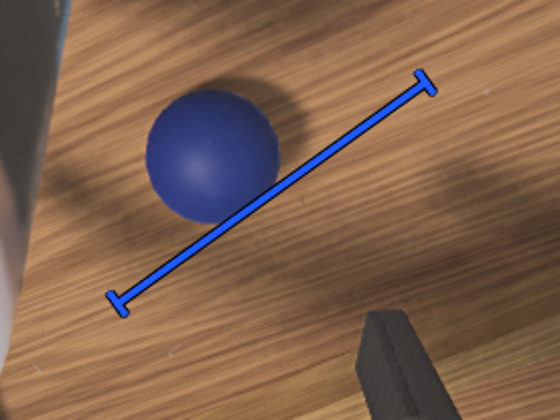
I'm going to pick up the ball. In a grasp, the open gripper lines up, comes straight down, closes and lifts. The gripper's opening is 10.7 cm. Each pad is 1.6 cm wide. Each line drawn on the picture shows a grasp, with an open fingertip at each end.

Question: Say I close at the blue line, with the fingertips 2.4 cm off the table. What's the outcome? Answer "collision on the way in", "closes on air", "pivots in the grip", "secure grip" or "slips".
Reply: slips
